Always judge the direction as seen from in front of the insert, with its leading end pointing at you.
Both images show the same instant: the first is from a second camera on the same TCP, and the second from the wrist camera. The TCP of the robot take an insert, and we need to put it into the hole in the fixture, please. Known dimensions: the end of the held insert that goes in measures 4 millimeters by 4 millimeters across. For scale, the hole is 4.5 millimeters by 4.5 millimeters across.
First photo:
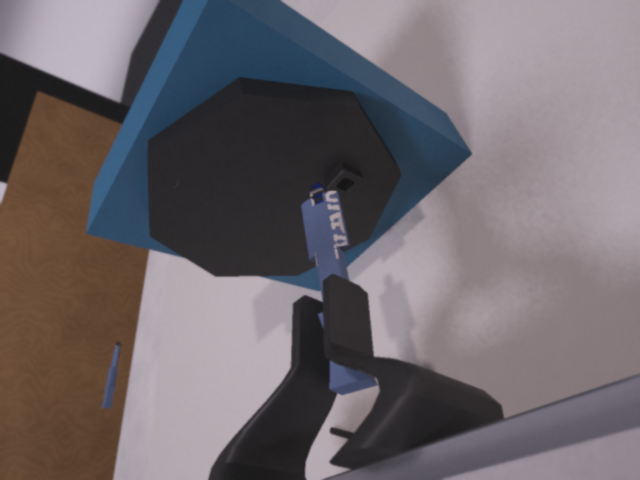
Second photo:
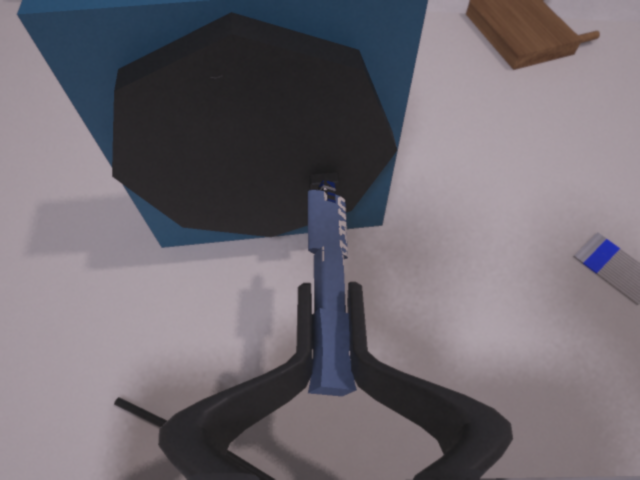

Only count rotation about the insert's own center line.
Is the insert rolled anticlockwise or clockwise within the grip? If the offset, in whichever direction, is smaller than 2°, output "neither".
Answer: Anticlockwise
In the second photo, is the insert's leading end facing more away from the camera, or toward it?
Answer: Away
